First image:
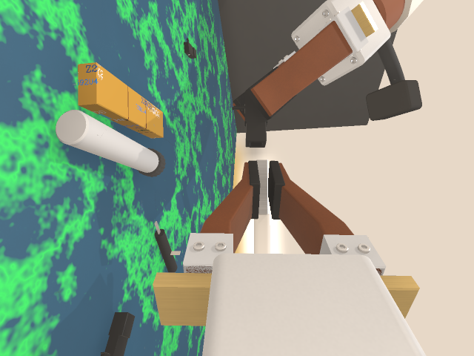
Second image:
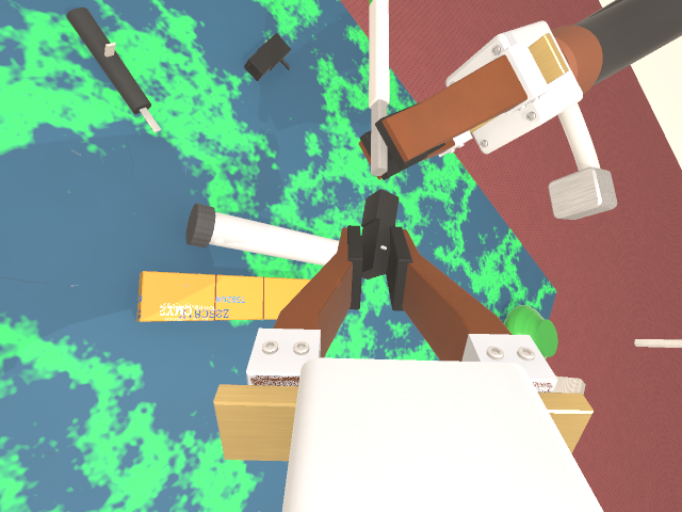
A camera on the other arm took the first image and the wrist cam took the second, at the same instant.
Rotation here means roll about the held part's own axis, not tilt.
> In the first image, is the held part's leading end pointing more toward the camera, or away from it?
toward

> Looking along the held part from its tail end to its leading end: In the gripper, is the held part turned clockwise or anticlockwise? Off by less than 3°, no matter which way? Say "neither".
clockwise
